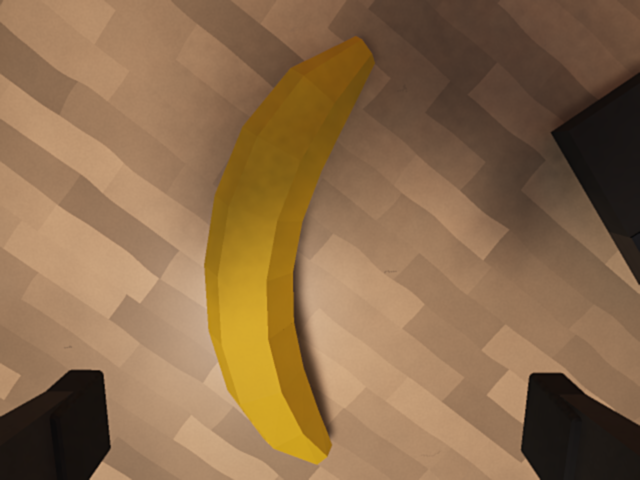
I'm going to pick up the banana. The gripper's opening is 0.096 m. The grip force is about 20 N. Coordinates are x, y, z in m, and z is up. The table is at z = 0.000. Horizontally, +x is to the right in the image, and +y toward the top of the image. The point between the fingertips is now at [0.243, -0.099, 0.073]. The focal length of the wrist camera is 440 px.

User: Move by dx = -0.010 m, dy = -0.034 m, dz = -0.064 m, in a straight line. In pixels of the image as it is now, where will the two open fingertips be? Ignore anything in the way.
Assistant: [168, 395] and [416, 396]

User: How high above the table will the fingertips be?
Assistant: 0.010 m

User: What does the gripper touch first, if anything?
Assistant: Nothing
